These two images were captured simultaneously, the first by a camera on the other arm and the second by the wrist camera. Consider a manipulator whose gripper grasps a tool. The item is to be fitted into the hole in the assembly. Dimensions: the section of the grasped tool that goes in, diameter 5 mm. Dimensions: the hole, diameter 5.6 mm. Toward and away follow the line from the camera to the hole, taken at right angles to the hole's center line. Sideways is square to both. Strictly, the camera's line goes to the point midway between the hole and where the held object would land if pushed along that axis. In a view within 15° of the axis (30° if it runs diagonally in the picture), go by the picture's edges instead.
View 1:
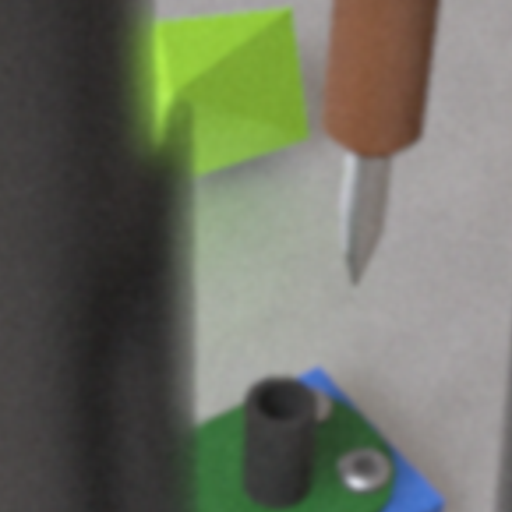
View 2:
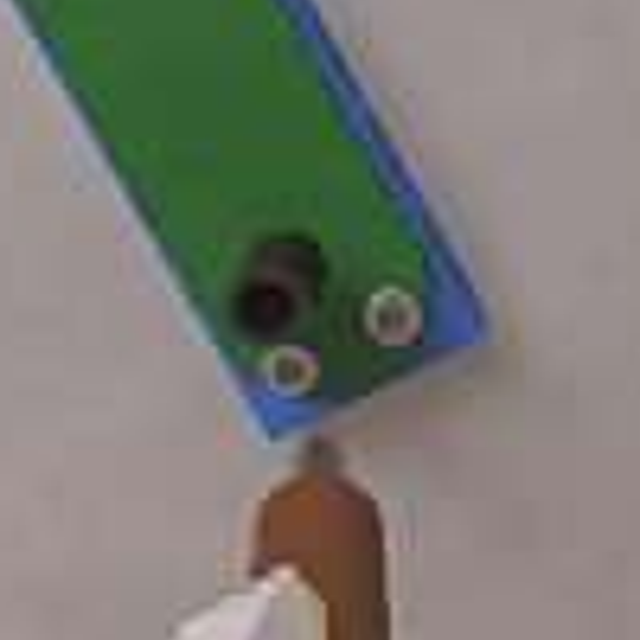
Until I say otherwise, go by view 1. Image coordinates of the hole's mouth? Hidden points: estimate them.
(281, 402)
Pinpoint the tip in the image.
(354, 284)
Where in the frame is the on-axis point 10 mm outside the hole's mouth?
(284, 339)
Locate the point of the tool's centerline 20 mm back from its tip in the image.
(372, 128)
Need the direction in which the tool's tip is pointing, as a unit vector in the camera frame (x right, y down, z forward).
[-0.07, 0.72, 0.69]
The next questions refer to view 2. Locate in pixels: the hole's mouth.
(266, 308)
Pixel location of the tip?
(318, 435)
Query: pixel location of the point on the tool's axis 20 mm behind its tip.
(318, 531)
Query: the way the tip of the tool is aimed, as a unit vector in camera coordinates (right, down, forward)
[0.00, -0.34, 0.94]
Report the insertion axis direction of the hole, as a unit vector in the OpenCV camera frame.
[0.13, -0.30, 0.95]
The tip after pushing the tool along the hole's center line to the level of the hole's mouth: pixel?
(334, 393)
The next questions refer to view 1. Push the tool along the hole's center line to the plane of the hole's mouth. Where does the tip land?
(348, 357)
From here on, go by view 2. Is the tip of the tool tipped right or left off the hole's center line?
Left
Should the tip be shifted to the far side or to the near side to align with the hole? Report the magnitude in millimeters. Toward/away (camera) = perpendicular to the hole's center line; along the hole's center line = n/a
5.1 mm to the near side
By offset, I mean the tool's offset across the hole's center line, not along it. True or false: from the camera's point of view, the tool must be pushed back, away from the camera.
False
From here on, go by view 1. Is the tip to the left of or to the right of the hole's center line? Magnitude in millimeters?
7.2 mm right
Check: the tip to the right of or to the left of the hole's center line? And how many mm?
7.2 mm right
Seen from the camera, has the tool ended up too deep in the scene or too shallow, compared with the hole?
Too deep
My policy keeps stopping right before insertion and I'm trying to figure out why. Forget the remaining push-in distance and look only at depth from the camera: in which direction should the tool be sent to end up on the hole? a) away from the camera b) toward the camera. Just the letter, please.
b
